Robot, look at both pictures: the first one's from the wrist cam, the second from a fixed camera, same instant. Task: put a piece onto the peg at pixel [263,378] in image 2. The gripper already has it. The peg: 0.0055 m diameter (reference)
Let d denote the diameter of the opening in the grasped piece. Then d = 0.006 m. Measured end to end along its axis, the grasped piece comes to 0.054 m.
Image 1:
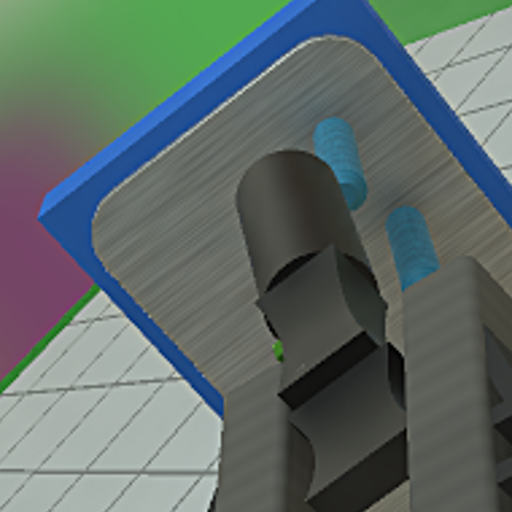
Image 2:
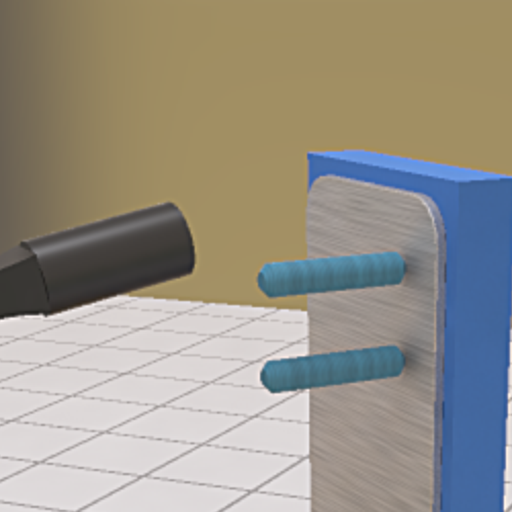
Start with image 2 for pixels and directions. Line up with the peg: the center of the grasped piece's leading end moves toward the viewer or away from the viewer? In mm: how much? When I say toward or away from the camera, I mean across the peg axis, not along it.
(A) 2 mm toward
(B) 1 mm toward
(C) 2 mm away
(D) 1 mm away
C
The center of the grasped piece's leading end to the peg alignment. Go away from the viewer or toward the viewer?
Away
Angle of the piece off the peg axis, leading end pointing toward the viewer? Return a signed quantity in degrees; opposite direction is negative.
2.3
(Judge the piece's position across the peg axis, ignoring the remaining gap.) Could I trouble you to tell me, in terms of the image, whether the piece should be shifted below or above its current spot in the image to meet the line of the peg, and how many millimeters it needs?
Below, 23 mm
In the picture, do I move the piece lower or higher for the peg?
Move it lower in the picture.
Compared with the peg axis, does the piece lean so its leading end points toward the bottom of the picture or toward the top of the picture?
Up
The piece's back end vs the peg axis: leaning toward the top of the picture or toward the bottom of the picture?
Down
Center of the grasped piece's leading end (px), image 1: (288, 196)
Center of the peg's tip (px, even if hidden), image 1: (425, 290)
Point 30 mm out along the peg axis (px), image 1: (454, 391)
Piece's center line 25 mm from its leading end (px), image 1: (323, 306)
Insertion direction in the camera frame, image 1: [-0.11, -0.36, 0.93]
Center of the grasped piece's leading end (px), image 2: (179, 238)
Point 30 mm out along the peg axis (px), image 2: (90, 400)
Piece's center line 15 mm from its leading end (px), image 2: (91, 263)
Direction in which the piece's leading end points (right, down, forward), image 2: [0.87, -0.35, 0.36]
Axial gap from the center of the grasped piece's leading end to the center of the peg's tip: 12 mm
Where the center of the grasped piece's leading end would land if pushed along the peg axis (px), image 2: (251, 232)
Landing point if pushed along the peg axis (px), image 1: (285, 165)
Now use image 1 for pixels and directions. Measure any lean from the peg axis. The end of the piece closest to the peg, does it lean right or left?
It leans left.
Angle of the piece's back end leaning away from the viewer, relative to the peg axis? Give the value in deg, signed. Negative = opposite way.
9.2
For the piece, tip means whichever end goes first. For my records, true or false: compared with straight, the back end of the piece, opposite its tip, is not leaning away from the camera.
False
